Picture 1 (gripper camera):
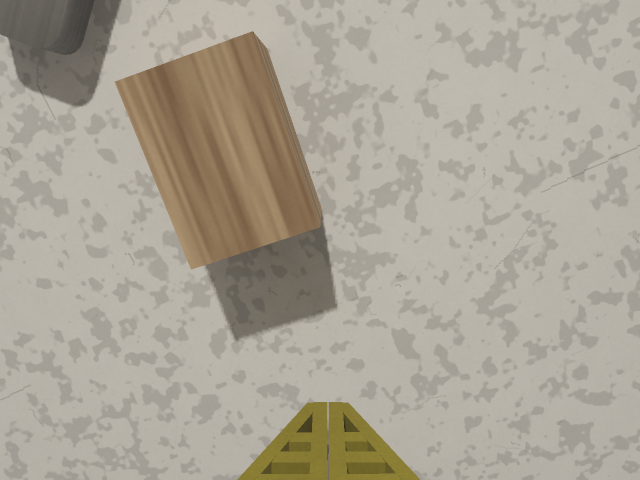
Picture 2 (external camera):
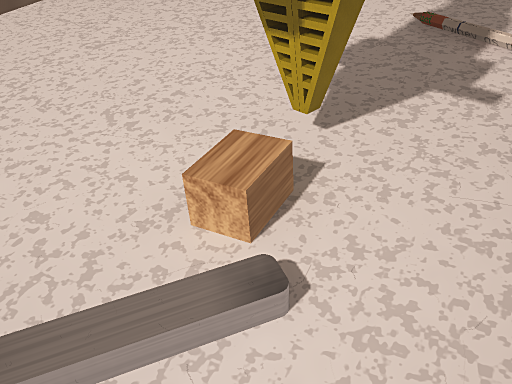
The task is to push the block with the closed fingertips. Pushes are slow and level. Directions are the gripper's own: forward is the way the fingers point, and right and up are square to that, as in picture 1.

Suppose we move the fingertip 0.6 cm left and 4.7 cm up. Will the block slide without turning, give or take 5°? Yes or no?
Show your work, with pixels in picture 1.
The push goes from [328, 420] to [295, 210].
In picture 1, it goes mostly up.
The center of mass is at [231, 152].
The push's line passes right of the center of mass.
Pushing up, right of the center of mass, turns it counterclockwise.
Answer: No
